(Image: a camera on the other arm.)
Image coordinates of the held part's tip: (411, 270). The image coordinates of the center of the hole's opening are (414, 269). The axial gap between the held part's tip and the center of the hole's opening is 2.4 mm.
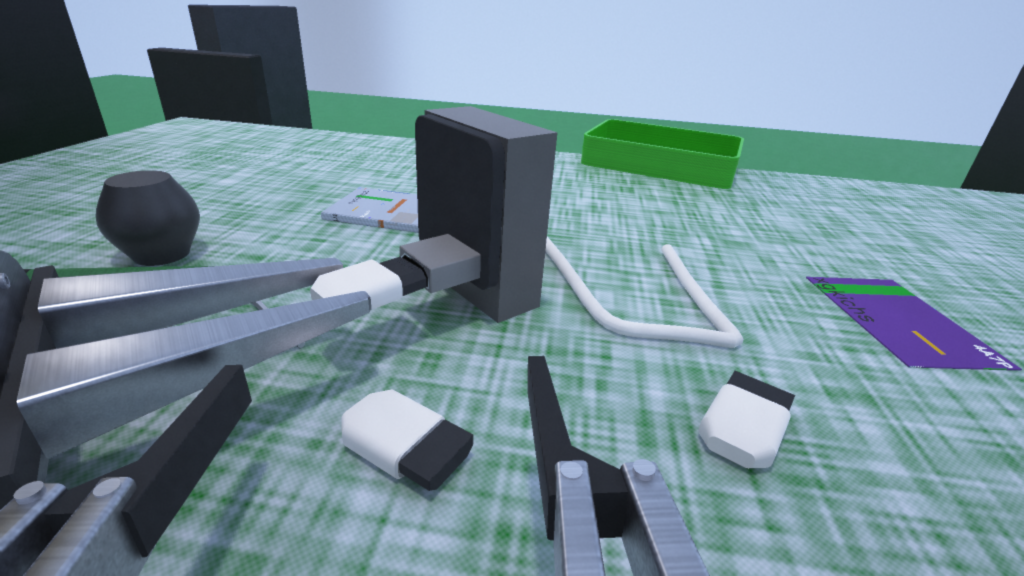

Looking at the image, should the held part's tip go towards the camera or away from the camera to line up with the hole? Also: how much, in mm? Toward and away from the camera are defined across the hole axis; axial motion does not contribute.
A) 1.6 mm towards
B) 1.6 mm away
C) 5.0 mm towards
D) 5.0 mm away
B

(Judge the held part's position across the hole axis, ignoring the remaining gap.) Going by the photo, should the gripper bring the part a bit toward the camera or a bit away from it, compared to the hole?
A bit away from the camera, 1.6 mm.

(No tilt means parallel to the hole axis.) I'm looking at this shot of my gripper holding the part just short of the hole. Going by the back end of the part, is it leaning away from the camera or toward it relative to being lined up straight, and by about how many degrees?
Toward the camera, 5°

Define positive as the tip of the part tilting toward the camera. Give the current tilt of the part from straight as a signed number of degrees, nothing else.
-5

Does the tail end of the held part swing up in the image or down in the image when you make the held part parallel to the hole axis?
up

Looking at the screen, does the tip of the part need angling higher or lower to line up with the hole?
Lower
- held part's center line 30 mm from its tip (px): (349, 291)
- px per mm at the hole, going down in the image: 2.3
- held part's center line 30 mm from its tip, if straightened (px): (345, 288)
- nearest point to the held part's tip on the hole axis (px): (409, 270)
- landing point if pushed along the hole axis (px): (415, 268)
